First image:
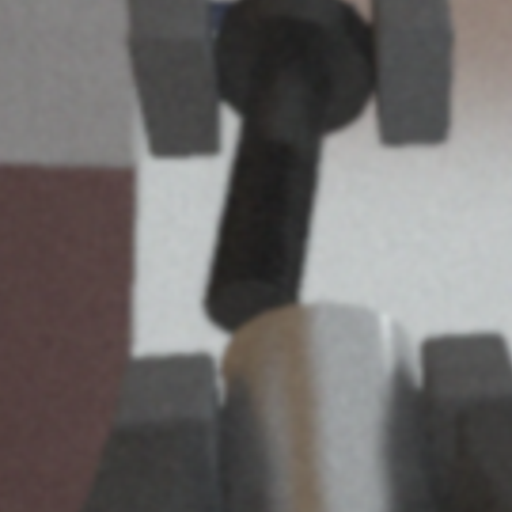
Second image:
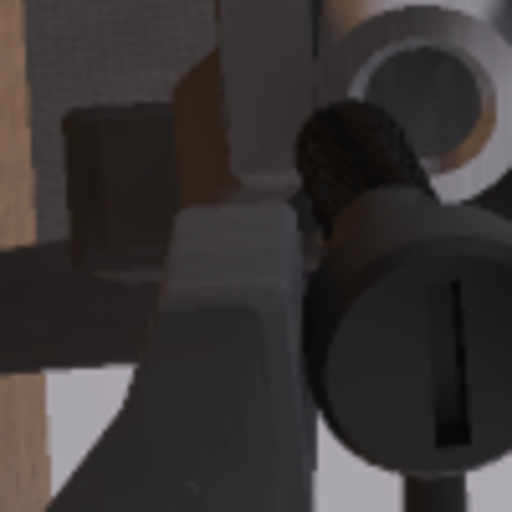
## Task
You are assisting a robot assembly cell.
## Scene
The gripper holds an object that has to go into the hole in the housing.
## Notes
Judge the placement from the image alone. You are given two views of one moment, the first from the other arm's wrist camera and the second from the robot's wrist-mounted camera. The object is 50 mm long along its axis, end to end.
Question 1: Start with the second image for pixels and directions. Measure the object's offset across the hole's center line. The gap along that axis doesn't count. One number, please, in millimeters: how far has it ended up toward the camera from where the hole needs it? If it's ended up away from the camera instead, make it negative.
-1.5 mm

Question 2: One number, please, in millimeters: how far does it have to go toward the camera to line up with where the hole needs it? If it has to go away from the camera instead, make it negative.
+1.5 mm

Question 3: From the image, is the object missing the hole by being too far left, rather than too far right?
Yes

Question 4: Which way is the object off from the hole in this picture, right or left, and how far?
Left, 8.0 mm

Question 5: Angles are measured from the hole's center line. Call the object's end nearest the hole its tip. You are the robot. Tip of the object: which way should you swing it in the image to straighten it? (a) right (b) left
a
